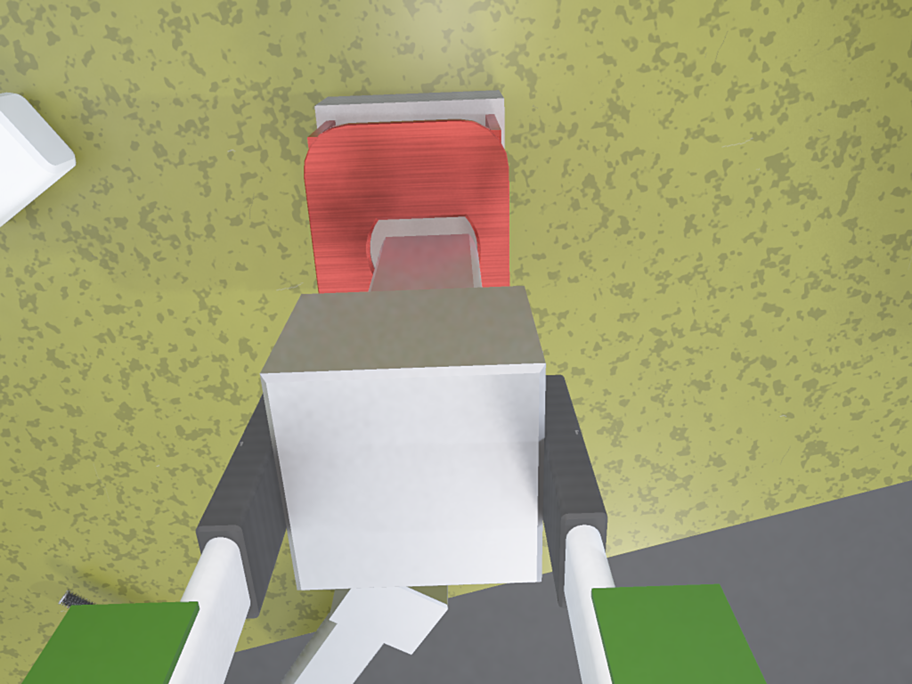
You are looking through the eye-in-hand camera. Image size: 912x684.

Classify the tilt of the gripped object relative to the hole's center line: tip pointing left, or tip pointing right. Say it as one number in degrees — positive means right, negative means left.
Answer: -0.1
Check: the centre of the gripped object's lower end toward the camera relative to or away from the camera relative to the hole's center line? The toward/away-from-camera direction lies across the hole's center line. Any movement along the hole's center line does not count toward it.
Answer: away
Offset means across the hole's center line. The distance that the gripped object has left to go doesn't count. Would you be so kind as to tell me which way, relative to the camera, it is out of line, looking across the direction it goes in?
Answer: Away from the camera
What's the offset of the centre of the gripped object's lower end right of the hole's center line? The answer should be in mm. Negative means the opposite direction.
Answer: +1.9
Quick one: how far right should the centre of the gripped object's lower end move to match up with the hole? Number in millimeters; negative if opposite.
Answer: -1.9
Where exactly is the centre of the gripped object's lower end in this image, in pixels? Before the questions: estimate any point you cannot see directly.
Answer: (429, 261)
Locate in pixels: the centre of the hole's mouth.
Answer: (423, 251)
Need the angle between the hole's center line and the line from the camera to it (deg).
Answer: 17.8 deg
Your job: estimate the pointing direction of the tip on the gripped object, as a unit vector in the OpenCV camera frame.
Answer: [-0.01, -0.42, 0.91]
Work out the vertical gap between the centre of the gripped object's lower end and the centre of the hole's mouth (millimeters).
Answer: 6.1 mm
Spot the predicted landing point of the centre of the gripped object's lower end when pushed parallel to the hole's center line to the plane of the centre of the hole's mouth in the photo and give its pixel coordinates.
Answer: (429, 255)
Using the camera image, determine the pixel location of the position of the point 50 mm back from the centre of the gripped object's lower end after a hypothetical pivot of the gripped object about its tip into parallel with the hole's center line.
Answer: (423, 331)
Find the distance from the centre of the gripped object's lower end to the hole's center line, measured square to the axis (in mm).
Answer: 2.1 mm
